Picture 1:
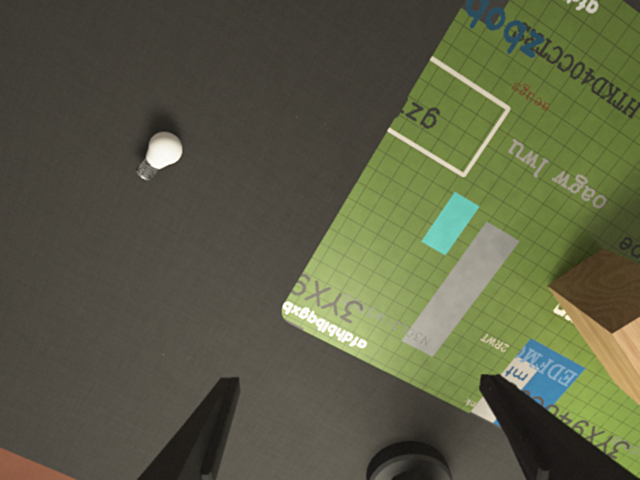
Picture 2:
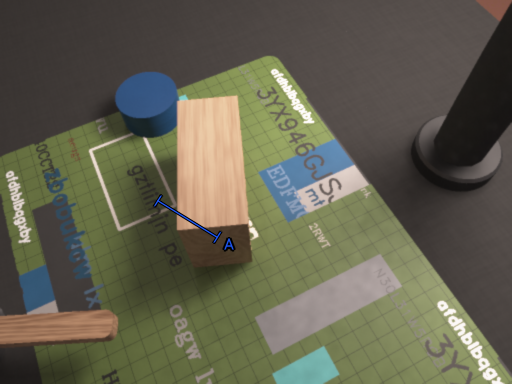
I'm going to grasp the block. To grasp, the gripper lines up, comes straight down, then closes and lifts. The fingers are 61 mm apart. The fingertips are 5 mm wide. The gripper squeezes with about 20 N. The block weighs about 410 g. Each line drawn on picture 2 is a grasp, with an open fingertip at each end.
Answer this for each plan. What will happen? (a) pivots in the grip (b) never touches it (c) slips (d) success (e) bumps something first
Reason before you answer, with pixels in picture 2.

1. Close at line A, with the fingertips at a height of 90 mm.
Open fingertips: (157, 200) and (217, 237)
Way in: clear.
Between the pads: nothing. They close 4 mm short of it.
Answer: b
